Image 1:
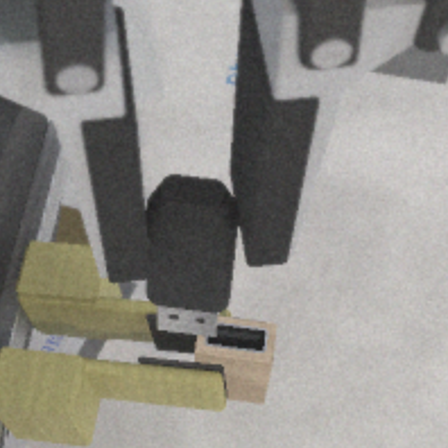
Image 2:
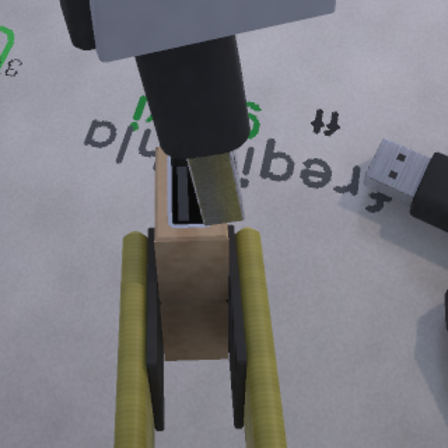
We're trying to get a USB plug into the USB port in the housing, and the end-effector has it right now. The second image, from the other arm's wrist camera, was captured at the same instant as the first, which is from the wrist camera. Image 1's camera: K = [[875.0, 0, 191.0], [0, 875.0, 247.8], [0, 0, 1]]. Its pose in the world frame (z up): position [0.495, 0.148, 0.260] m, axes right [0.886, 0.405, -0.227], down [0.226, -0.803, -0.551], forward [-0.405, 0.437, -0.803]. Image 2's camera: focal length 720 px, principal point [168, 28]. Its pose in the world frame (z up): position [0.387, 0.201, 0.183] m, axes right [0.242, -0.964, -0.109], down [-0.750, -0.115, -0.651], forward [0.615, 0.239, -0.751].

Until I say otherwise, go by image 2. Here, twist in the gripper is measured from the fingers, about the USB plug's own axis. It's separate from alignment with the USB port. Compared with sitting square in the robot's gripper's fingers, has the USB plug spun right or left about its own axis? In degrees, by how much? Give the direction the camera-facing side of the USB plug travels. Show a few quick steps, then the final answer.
Across its tip, its midline runs from [201, 185] to [240, 180]
Square in the fingers, that would run from [202, 189] to [239, 176]
So it's rolled about 15° left
Answer: left, 15°
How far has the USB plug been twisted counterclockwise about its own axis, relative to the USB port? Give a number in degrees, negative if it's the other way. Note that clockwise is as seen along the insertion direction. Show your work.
Across its tip, its midline runs from [201, 185] to [240, 180]
Matched to the USB port, that would run from [201, 185] to [240, 180]
So it's rolled about 0°
Answer: 0
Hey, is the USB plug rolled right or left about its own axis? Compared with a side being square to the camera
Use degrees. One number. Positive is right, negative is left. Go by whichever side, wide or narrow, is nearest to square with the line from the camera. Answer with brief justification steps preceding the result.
Across its tip, its midline runs from [201, 185] to [240, 180]
Square to the camera, that would run from [201, 187] to [239, 178]
So it's rolled about 6° left
Answer: -6
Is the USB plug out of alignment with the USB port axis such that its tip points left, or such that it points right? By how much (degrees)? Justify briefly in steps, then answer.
Tip at [220, 183]
10 mm back along its center line: [206, 119]
If it were straight, that would be at [220, 118]
The difference has a component of 14.3 px left
At about 9.39 px/mm, that's 14.3 / 9.39 = 1.5 mm
Its back end leans asin(1.5 / 10) = 9° that way, so its tip points right
Answer: right, 9°
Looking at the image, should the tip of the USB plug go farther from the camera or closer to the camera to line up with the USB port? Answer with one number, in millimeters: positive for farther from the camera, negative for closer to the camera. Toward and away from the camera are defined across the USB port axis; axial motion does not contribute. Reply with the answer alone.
9.9
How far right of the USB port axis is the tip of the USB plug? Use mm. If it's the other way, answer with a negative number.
3.9
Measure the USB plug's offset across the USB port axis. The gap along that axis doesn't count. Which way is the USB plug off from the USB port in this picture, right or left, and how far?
Right, 3.9 mm
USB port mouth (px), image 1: [236, 337]
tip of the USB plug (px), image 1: [187, 324]
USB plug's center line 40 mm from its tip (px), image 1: [192, 196]
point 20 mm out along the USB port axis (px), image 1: [240, 297]
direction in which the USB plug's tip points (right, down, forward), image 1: [-0.02, 0.60, 0.80]
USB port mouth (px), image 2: [189, 188]
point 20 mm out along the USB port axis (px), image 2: [184, 72]
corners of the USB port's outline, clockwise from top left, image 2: [171, 155], [204, 154], [209, 223], [172, 225]
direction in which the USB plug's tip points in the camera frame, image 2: [0.20, 0.80, 0.56]
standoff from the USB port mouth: 11.7 mm
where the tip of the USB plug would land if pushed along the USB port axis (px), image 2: [221, 248]
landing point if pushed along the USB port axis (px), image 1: [188, 346]
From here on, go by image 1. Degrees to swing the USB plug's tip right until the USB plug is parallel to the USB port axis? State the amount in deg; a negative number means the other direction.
1
